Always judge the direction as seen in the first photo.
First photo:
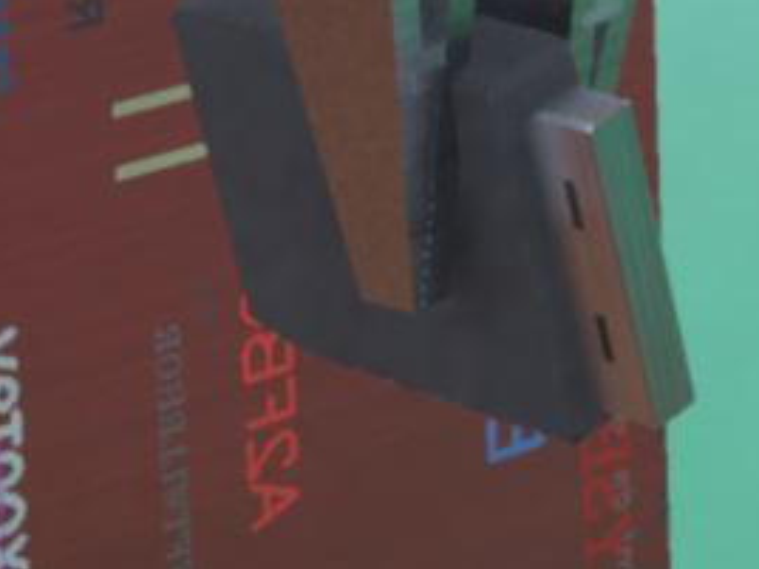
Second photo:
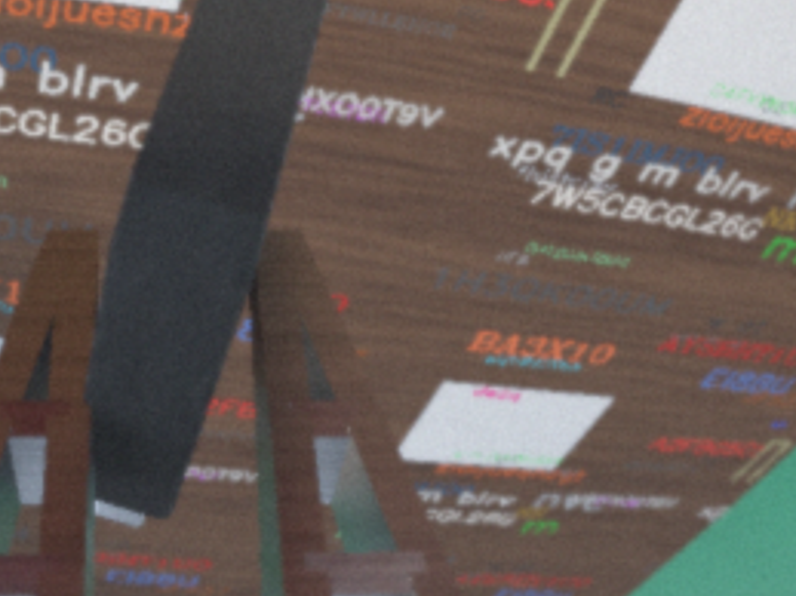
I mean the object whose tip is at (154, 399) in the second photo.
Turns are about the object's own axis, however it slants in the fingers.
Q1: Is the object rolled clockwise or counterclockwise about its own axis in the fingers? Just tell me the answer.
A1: counterclockwise

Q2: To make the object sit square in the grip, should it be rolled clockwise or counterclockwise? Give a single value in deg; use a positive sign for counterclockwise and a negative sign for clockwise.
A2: -15
